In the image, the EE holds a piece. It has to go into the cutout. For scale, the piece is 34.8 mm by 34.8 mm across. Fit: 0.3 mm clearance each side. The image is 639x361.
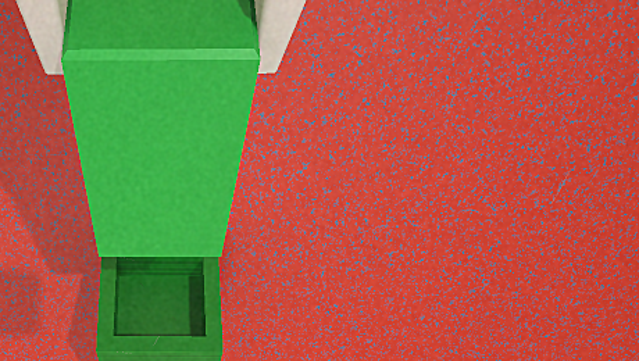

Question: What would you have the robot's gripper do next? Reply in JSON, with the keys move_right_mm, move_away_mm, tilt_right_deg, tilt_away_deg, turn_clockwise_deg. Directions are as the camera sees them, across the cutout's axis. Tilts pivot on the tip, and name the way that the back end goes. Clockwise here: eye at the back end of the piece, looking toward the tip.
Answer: {"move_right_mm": 0.0, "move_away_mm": 0.0, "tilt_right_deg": 0, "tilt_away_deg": 0, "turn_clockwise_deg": 0}

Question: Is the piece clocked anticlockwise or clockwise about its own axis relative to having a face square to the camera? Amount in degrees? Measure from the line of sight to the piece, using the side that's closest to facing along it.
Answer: 0°
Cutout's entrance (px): (159, 295)
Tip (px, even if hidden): (160, 209)
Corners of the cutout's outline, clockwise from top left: (116, 256), (203, 256), (205, 336), (113, 336)
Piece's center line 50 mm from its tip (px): (160, 65)
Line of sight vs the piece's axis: 37°
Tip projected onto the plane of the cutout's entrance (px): (159, 295)
